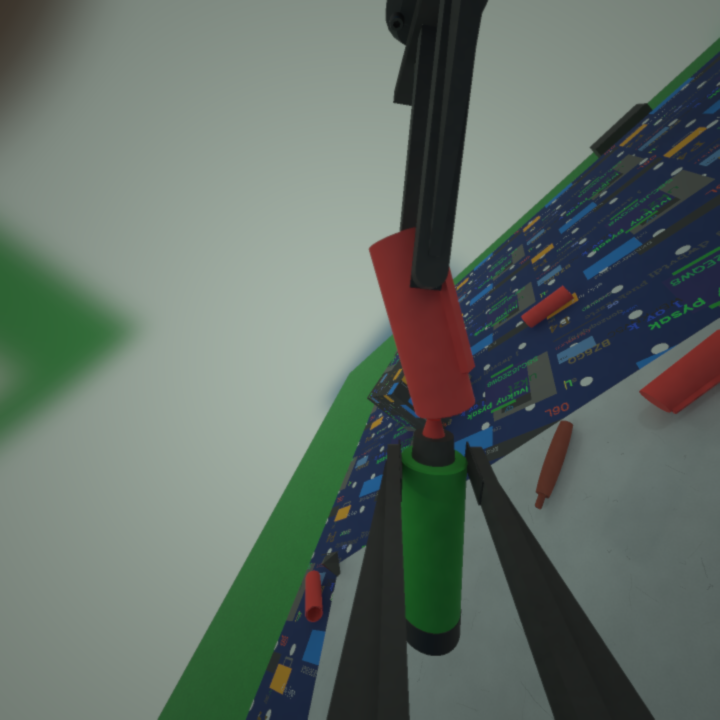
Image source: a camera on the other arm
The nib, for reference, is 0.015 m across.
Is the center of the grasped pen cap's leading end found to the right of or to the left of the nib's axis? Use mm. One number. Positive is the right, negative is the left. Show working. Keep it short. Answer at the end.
Leading end at (444, 406), nib at (433, 418)
Gap along the axis ≈ 5.4 mm
Pushed straight on, it lands at (444, 422)
Its miss has a component of 10.2 px to the right
Scale that way ≈ 3.05 px/mm
Offset = 10.2 / 3.05 = 3.3 mm
=> 3.3
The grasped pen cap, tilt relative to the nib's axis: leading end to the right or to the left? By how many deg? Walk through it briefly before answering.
Leading end at (444, 406)
50 mm back along its center line: (403, 257)
If it were straight, that would be at (449, 249)
The difference has a component of 45.3 px to the left
At about 3.32 px/mm, that's 45.3 / 3.32 = 13.6 mm
Its rear end leans asin(13.6 / 50) = 16° that way, so its leading end points to the right
=> right, 16°
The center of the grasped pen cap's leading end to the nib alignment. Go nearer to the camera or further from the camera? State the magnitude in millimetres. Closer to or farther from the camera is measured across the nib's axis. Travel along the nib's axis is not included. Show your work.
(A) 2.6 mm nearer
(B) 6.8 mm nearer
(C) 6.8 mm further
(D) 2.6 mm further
Leading end at (444, 406), nib at (433, 418)
Gap along the axis ≈ 5.4 mm
Pushed straight on, it lands at (444, 422)
Its miss has a component of 2.6 px nearer to the camera
Scale that way ≈ 0.99 px/mm
Offset = 2.6 / 0.99 = 2.6 mm
=> D
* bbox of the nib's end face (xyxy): [427, 416, 440, 421]
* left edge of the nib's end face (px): (427, 418)
